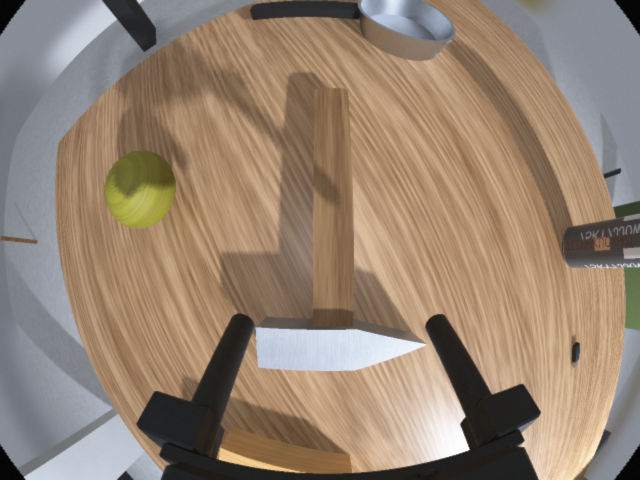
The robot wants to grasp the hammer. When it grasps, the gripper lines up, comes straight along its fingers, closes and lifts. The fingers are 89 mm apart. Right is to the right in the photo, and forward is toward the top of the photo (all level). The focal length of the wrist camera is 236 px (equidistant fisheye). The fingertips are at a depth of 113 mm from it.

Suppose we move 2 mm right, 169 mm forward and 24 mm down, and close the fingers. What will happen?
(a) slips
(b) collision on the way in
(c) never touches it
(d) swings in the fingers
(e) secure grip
c

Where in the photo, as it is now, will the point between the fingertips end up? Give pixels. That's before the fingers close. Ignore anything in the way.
[337, 77]

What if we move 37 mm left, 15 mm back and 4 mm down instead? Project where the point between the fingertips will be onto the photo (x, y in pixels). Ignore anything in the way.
[272, 348]

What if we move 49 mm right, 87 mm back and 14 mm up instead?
[419, 454]

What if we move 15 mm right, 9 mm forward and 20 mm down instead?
[364, 300]

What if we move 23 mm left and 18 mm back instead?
[296, 358]

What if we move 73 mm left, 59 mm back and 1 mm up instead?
[217, 408]

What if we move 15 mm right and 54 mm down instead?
[356, 304]

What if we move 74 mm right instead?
[469, 315]
